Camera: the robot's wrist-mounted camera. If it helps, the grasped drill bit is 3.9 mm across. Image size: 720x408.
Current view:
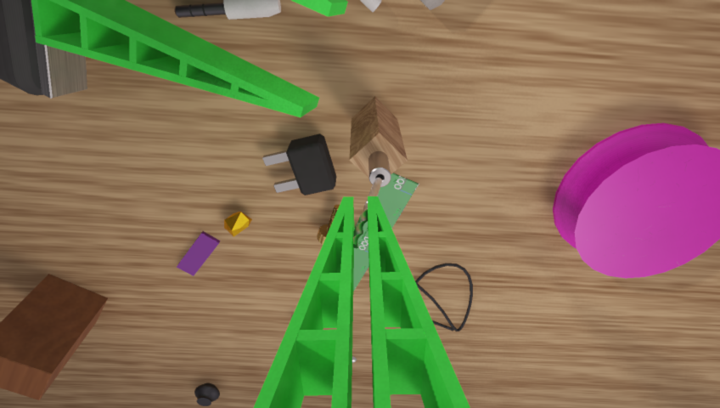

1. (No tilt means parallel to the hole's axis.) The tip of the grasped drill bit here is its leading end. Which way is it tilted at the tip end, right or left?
right
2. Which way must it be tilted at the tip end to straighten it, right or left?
left
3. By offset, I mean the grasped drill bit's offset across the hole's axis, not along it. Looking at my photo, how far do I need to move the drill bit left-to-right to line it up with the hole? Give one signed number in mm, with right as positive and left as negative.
+1 mm
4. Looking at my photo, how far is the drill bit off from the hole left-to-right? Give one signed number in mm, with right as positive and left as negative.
-1 mm
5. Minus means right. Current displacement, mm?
1 mm
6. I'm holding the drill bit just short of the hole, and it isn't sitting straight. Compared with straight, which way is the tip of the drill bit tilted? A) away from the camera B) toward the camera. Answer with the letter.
A
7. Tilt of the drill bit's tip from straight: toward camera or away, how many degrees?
Away, 3°
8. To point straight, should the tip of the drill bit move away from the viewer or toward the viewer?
toward
